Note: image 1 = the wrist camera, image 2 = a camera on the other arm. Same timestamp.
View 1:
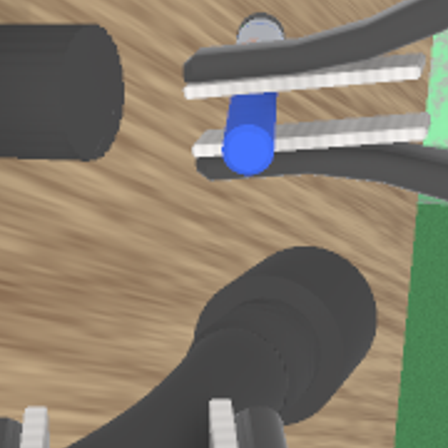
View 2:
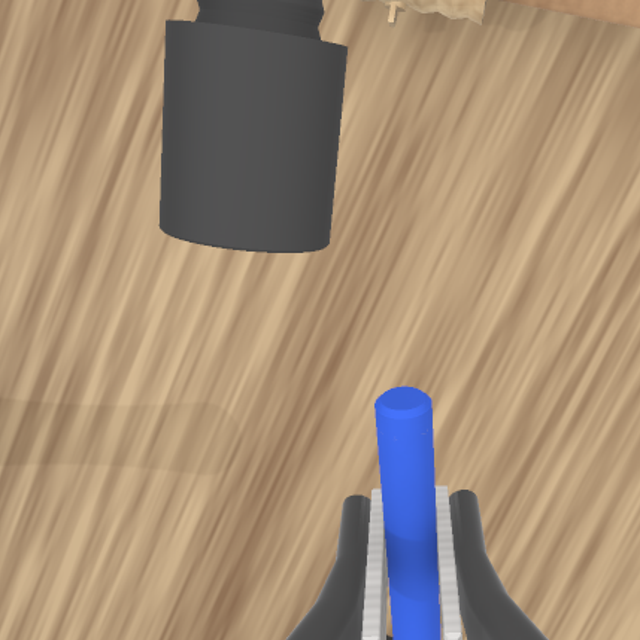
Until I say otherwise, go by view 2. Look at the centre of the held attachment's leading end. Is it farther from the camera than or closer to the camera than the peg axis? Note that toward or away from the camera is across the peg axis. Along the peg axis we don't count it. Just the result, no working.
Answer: Closer
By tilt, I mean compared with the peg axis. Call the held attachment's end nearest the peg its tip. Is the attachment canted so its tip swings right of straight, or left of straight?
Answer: Left
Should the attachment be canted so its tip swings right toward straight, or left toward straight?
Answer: Right
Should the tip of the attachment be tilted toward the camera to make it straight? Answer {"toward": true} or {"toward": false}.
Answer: {"toward": false}
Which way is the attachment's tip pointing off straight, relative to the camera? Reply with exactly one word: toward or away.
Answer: toward
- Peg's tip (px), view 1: x=247, y=151
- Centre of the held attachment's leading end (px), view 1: x=308, y=314
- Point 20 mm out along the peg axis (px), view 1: x=243, y=191
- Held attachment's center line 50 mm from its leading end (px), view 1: x=187, y=424
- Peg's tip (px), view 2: x=402, y=398
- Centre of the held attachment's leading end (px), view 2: x=245, y=236
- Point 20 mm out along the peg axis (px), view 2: x=394, y=253
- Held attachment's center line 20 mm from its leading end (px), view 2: x=258, y=38
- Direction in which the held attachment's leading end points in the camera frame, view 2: [-0.13, 0.94, 0.32]
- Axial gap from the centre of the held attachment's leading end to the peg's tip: 25.4 mm
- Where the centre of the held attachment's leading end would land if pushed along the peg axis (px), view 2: x=275, y=431
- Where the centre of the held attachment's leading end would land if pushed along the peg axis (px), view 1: x=306, y=250
